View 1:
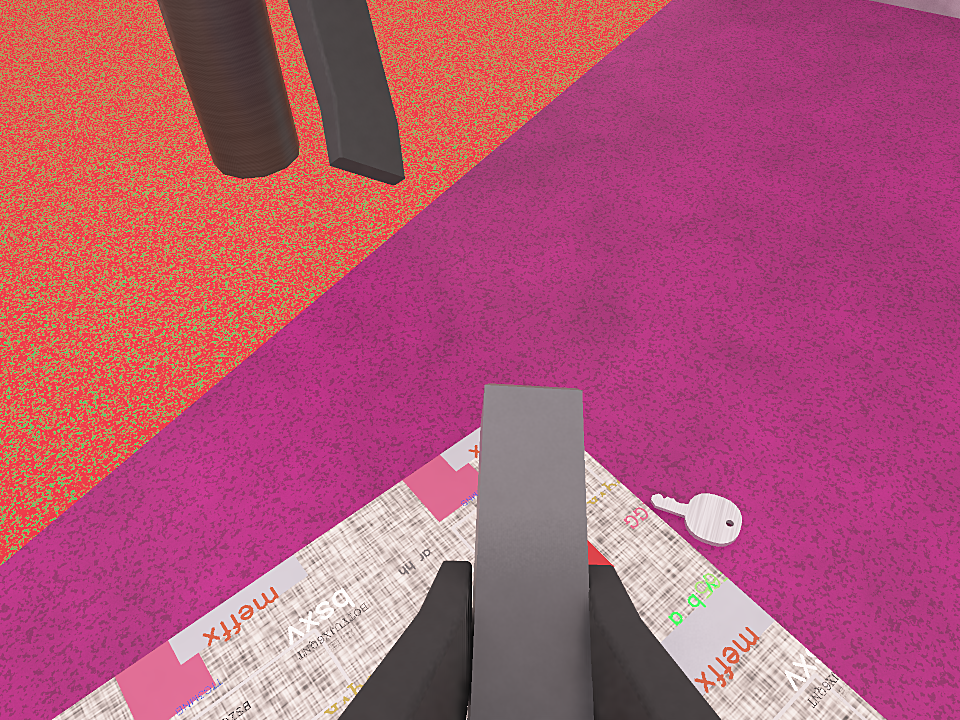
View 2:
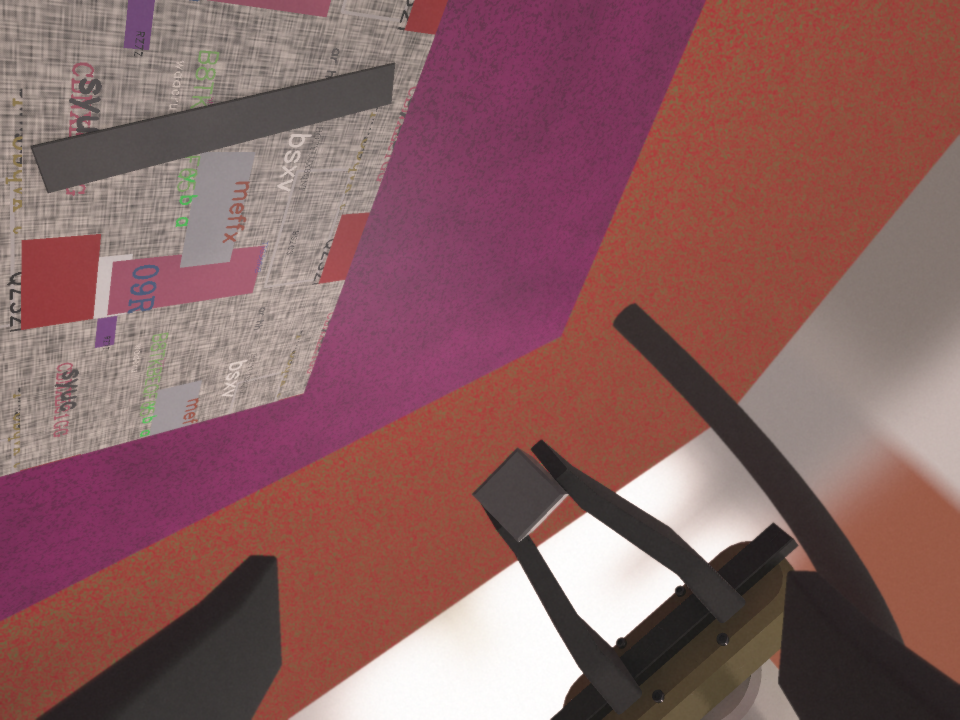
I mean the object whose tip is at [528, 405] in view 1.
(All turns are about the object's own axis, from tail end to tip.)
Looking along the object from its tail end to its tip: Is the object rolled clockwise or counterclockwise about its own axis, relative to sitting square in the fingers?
clockwise
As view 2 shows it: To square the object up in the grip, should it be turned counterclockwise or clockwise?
clockwise
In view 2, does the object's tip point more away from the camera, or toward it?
toward
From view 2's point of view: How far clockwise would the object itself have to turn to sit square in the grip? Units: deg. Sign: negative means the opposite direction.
4
